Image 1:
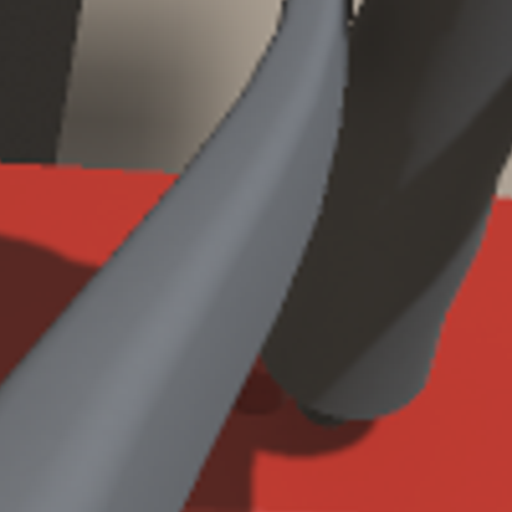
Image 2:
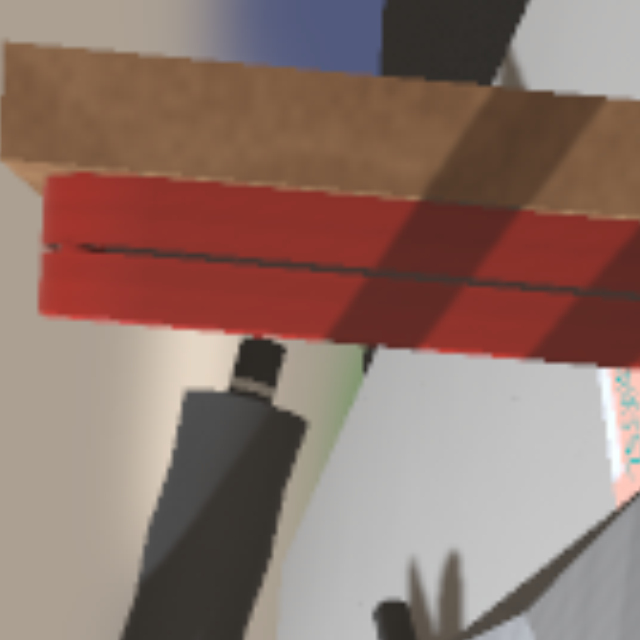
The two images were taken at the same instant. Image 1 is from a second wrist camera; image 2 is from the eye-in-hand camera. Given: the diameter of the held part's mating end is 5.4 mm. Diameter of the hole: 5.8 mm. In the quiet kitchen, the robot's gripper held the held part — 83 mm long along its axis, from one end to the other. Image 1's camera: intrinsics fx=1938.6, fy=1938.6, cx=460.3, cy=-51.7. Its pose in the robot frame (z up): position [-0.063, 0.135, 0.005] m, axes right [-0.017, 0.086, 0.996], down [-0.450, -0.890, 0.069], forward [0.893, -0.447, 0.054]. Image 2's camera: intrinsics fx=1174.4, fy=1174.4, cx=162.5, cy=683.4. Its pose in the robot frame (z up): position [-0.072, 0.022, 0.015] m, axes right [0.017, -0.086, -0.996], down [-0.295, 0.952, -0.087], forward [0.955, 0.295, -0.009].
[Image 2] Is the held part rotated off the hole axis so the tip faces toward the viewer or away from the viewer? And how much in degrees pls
away, 12°

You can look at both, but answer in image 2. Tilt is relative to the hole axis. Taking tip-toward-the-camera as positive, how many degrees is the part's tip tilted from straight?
-12 degrees

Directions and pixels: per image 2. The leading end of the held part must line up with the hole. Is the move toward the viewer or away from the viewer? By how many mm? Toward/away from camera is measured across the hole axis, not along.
away, 2.2 mm

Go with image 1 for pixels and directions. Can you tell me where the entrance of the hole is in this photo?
(255, 393)

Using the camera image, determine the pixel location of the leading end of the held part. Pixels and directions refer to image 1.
(325, 402)

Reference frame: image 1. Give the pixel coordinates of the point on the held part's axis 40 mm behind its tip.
(442, 70)

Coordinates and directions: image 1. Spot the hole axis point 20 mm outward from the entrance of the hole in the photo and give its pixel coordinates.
(264, 204)

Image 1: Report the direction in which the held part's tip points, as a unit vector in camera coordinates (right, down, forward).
[-0.26, 0.76, 0.59]

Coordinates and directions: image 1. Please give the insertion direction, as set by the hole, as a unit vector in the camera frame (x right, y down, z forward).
[-0.09, 0.89, 0.45]

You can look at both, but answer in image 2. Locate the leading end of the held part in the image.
(264, 342)

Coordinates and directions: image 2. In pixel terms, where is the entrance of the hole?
(316, 340)

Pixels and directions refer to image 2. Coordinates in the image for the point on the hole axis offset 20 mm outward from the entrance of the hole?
(296, 509)

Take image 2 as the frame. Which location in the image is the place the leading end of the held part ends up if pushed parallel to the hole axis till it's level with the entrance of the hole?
(265, 335)

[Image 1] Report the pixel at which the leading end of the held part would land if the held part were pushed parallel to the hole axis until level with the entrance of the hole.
(324, 409)
